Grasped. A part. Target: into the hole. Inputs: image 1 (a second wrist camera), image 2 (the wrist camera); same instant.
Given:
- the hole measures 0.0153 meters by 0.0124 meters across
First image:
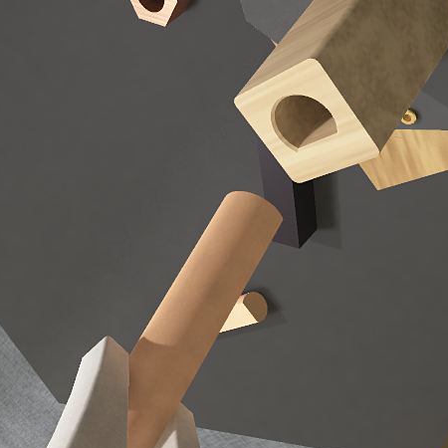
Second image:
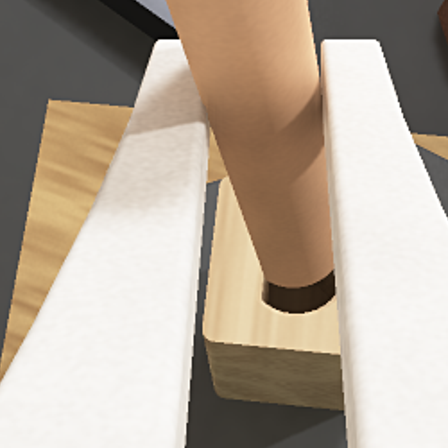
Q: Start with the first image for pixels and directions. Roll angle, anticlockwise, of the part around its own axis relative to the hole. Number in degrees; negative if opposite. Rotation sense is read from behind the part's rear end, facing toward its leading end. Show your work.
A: Across its leading end, its midline runs from [235, 197] to [271, 230]
Matched to the hole, that would run from [236, 196] to [269, 231]
So it's rolled about 6° anticlockwise
=> 6

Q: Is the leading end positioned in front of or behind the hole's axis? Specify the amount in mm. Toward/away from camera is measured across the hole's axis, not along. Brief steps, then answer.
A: The first image: leading end at [253, 214], hole at [304, 126]
The second image: leading end at [294, 237], hole at [295, 263]
Let g be the gap along the axis, d the offset away from the first image's camera, and s the offset to the right in the first image
s ≈ 2.3 mm
In the first image it looks 19.1 mm out along the axis: 0.73 g + 0.69 d - 0.01 s = 19.1
In the second image it looks 3.3 mm out along the axis: 0.26 g + 0.89 d - 0.37 s = 3.3
Solving: g = 30.1 mm, d = -4.1 mm
=> 4.1 mm in front

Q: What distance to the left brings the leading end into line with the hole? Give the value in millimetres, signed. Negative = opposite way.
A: 2.3

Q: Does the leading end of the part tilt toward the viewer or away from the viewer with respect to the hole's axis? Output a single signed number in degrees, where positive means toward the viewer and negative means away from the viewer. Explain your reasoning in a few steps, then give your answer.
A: If it were straight, the part would be seen about 54° from end-on
It's seen about 58° from end-on
Its rear end leans 58 - 54 = 4° away from the viewer, so its leading end points toward the viewer
=> 4

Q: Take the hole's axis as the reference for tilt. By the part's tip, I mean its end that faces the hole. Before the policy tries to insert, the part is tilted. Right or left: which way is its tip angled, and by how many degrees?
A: Left, 5 degrees

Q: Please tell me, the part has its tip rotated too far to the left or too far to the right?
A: Too far to the left.
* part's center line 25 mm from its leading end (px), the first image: [196, 312]
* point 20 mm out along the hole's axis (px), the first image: [261, 185]
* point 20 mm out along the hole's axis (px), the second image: [298, 225]
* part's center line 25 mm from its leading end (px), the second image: [275, 167]
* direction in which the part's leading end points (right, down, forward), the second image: [0.10, 0.47, 0.88]
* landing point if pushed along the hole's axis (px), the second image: [291, 294]
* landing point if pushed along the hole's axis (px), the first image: [320, 120]
